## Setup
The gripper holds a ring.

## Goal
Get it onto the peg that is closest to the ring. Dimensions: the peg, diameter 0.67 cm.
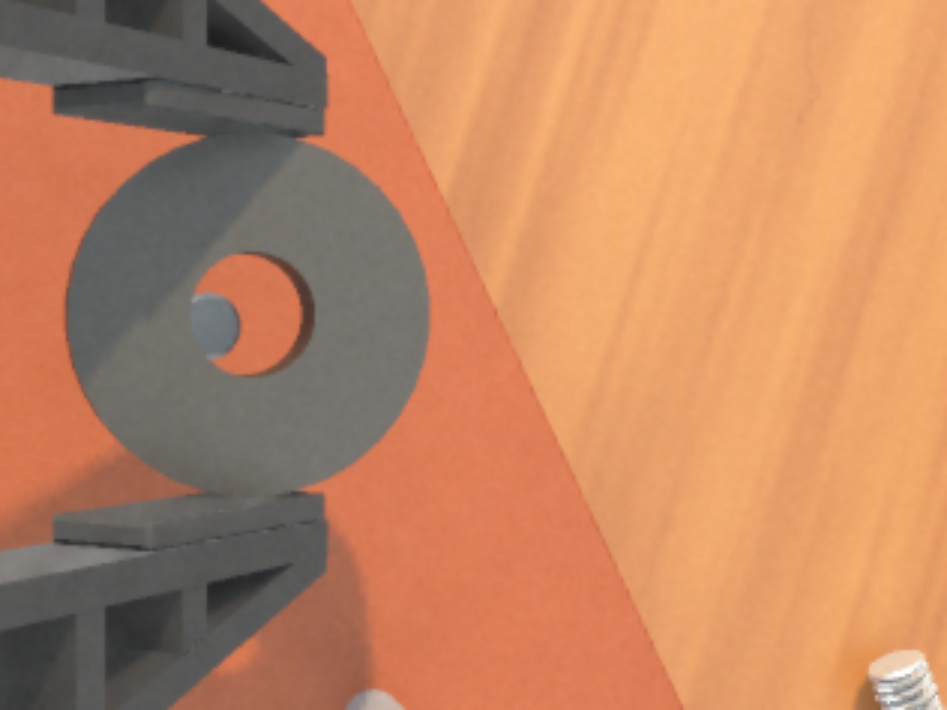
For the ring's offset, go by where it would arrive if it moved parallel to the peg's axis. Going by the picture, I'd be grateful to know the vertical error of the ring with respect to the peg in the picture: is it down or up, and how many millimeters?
Up, 1.2 mm
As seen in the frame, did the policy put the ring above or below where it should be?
Above
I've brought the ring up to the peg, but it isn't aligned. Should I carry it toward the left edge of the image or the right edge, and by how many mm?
The left edge, 2.3 mm
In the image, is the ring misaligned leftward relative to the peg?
No
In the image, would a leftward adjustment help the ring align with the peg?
Yes
